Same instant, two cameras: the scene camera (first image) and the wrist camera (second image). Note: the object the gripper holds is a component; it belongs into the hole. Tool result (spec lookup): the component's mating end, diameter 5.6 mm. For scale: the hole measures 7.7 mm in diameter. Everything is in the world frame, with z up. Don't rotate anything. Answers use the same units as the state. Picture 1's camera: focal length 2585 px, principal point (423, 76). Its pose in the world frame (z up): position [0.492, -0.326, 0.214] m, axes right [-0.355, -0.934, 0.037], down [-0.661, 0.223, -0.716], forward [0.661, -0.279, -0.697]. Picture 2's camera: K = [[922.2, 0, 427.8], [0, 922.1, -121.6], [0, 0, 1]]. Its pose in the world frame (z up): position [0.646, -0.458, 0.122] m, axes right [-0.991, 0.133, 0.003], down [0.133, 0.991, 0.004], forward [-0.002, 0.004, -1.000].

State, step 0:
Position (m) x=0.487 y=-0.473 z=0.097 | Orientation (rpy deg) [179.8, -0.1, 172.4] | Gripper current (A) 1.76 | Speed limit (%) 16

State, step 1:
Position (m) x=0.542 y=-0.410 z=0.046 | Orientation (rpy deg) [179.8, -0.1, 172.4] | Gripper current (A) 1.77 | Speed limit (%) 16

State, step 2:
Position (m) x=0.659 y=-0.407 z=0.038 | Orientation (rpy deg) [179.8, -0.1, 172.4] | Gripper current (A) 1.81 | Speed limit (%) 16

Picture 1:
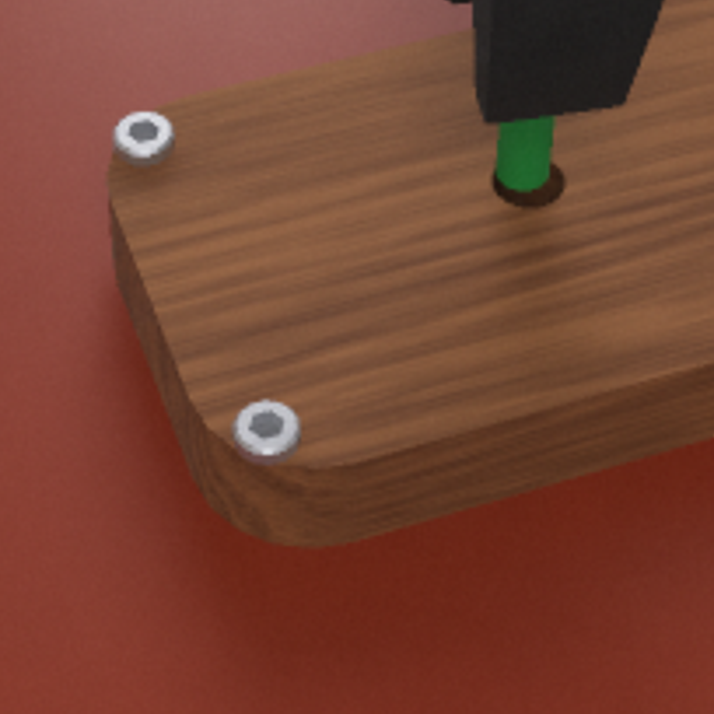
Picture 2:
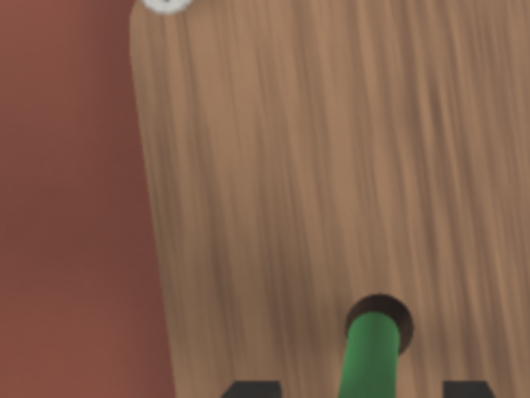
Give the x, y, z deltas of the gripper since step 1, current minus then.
x=0.117 y=0.003 z=-0.008

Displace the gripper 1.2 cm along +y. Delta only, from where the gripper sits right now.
x=0.000 y=0.012 z=0.000
